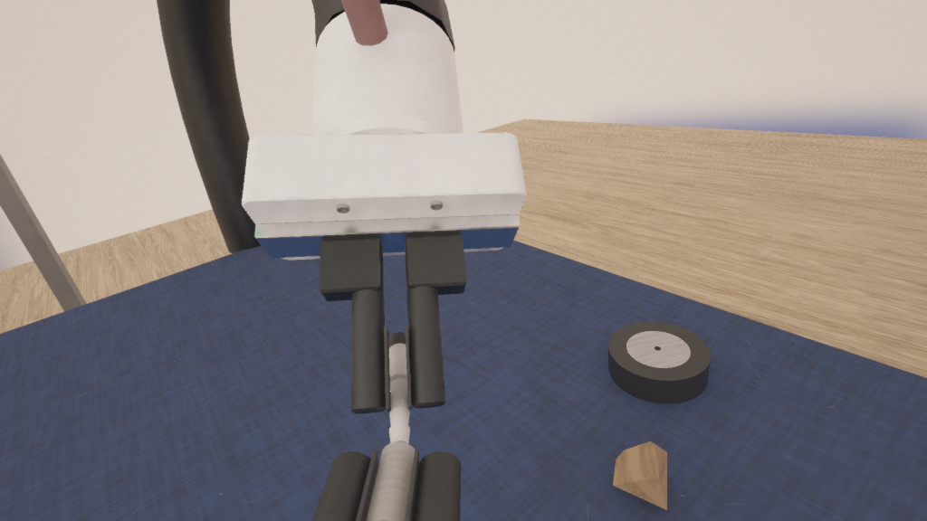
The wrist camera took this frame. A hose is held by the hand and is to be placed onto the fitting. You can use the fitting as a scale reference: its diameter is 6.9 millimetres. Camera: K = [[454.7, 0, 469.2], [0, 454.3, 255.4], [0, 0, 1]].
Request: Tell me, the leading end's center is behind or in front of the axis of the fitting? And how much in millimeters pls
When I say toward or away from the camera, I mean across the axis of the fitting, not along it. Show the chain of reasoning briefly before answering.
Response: Leading end at (399, 454), fitting at (399, 446)
Gap along the axis ≈ 8.7 mm
Pushed straight on, it lands at (399, 432)
Its miss has a component of 14.3 px toward the viewer
Scale that way ≈ 2.29 px/mm
Offset = 14.3 / 2.29 = 6.2 mm
Final answer: In front, 6.2 mm
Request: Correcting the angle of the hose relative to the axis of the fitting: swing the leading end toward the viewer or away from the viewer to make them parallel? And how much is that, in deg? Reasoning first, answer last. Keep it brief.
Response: If it were straight, the hose would be seen about 49° from end-on
It's seen about 46° from end-on
Its back end leans 49 - 46 = 3° toward the viewer, so its leading end points away from the viewer
Final answer: Toward, 3 degrees
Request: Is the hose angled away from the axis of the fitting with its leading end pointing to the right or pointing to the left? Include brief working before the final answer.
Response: Leading end at (399, 454)
20 mm back along its center line: (388, 515)
If it were straight, that would be at (399, 517)
The difference has a component of 10.9 px to the left
At about 3.92 px/mm, that's 10.9 / 3.92 = 2.8 mm
Its back end leans asin(2.8 / 20) = 8° that way, so its leading end points to the right
Final answer: Right
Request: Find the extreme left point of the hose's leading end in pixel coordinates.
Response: (381, 454)
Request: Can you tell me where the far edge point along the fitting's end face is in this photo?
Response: (399, 452)
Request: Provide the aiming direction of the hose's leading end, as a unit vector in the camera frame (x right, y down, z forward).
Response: [0.00, -0.37, 0.93]
